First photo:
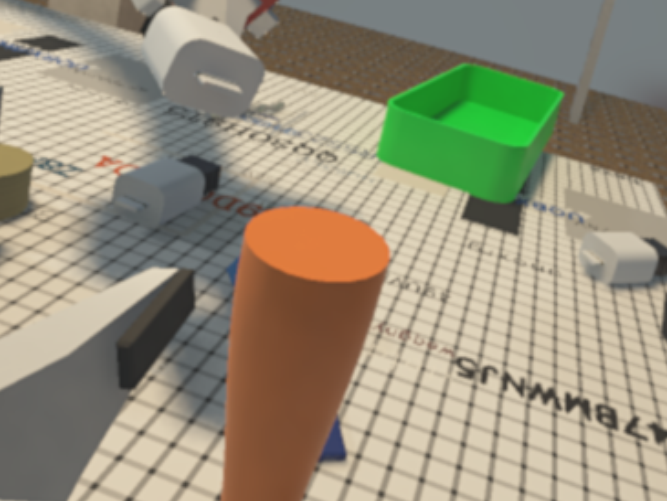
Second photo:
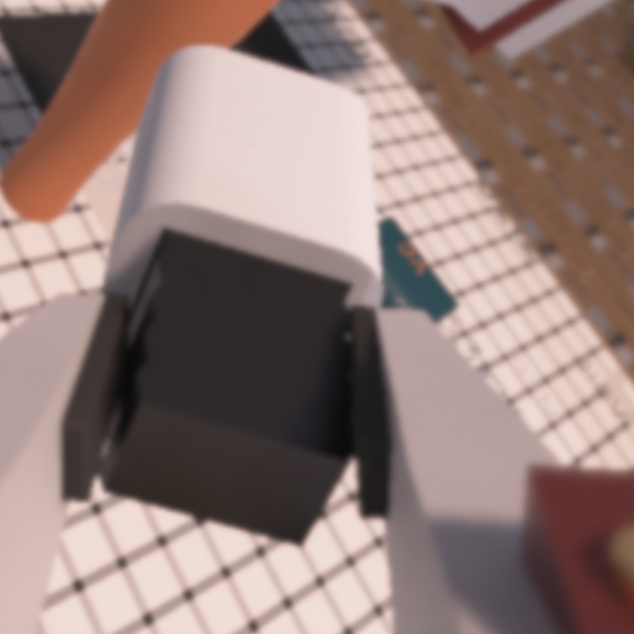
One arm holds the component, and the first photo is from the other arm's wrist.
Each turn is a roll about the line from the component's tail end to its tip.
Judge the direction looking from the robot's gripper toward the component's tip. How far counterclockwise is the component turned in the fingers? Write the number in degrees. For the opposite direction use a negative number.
-18.2
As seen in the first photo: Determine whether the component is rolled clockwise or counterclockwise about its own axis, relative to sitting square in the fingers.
Counterclockwise
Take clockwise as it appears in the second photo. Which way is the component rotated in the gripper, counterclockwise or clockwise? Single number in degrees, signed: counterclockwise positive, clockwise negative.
-18.2
